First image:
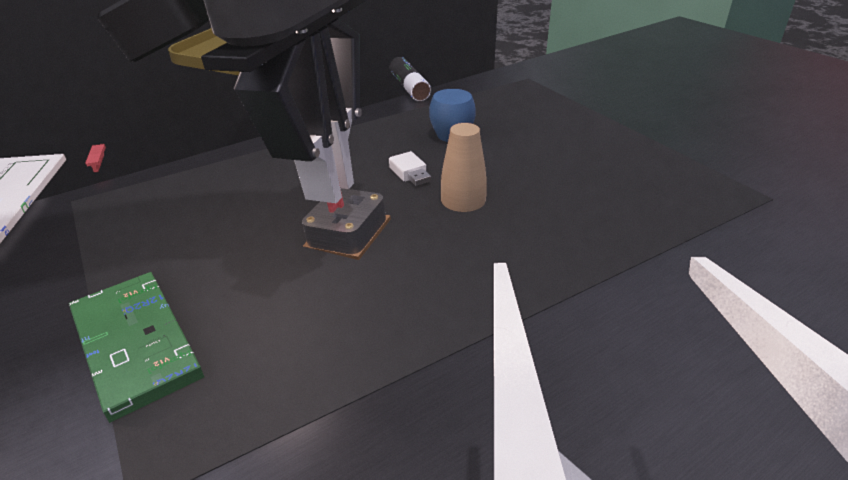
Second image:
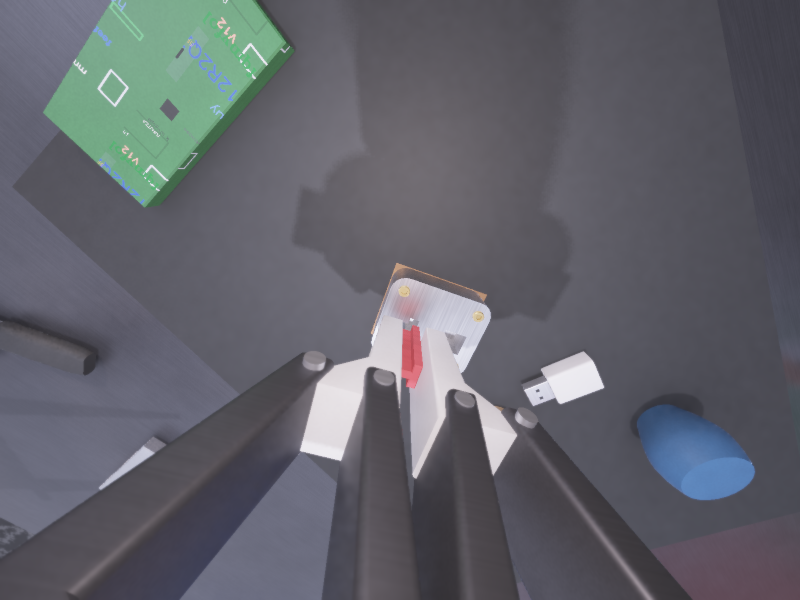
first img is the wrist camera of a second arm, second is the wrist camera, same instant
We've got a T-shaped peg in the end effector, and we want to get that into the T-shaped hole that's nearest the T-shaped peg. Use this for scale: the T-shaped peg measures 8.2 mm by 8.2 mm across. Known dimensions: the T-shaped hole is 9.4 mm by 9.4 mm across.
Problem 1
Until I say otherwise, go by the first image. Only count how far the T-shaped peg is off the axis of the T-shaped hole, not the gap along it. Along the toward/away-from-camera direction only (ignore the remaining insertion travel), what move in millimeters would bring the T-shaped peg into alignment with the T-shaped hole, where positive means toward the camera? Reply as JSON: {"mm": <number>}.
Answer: {"mm": 0.7}
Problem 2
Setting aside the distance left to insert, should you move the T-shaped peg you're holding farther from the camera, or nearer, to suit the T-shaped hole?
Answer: Nearer
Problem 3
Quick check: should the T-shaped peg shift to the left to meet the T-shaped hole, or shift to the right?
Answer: It should shift to the right.
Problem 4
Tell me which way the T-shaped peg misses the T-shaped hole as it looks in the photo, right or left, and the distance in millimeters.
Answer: Left, 0.8 millimeters
